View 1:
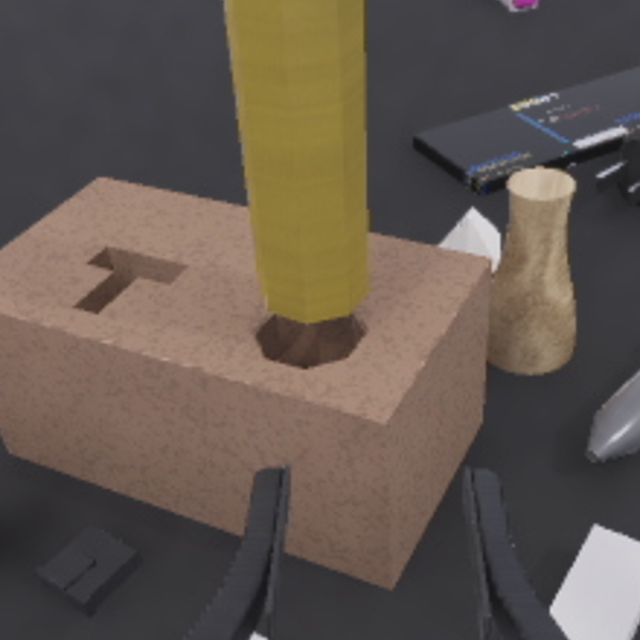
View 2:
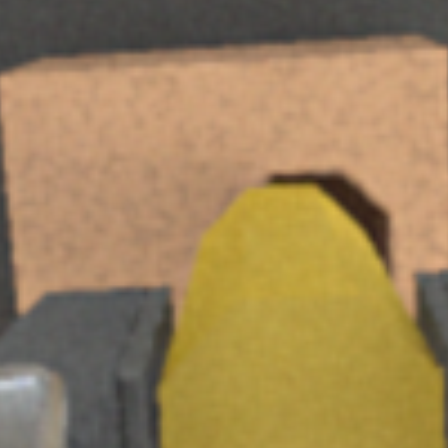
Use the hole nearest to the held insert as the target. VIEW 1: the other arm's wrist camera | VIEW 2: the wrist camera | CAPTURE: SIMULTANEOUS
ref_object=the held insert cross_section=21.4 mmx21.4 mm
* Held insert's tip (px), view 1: (313, 289)
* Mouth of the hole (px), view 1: (309, 331)
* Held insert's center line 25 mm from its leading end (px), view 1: (305, 182)
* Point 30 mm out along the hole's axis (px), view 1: (296, 205)
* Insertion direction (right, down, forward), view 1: [0.05, 0.74, 0.67]
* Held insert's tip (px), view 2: (283, 267)
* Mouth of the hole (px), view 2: (311, 254)
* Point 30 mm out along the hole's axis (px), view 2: (315, 289)
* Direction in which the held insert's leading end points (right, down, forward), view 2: [0.01, -0.24, 0.97]
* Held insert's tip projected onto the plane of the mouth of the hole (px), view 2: (283, 258)
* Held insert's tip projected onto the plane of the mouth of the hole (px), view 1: (316, 320)
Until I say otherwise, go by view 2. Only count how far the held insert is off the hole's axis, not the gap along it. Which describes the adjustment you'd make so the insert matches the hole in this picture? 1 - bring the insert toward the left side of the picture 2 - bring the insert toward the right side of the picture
2
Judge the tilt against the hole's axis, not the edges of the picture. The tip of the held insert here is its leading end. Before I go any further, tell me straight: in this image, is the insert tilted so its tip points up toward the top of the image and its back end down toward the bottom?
No
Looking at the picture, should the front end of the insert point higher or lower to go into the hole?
higher
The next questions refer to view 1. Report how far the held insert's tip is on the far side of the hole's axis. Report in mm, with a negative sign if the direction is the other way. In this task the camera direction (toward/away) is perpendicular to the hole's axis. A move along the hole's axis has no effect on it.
4
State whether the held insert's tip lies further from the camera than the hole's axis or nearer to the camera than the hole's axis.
Further
